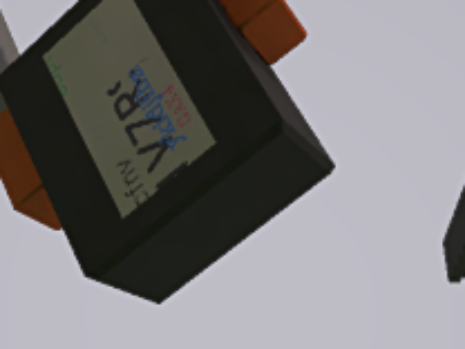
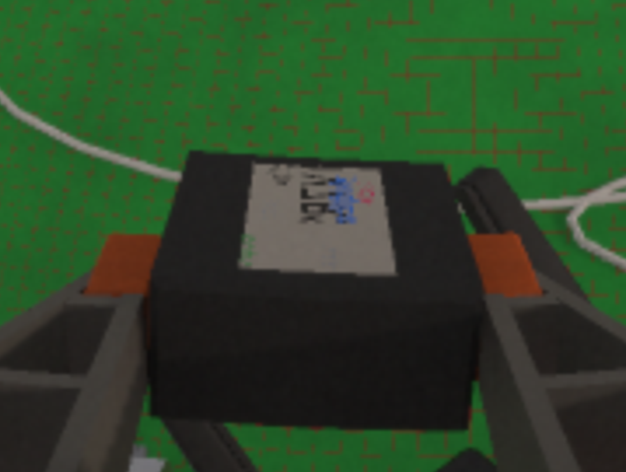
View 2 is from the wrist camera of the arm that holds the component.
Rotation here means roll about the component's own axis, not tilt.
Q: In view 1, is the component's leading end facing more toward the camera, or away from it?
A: Toward

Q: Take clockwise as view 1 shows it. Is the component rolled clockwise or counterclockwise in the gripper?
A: Counterclockwise

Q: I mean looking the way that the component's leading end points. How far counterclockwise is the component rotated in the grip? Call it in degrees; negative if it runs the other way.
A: -3
